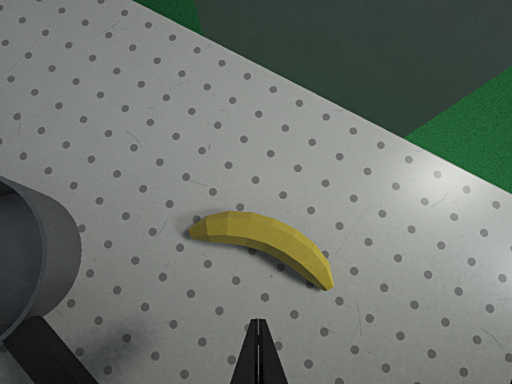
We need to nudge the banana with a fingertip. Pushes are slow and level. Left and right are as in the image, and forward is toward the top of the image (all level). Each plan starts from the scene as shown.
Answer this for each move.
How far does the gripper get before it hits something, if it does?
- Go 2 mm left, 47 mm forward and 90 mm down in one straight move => About 94 mm
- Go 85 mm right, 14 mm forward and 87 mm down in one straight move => All the way
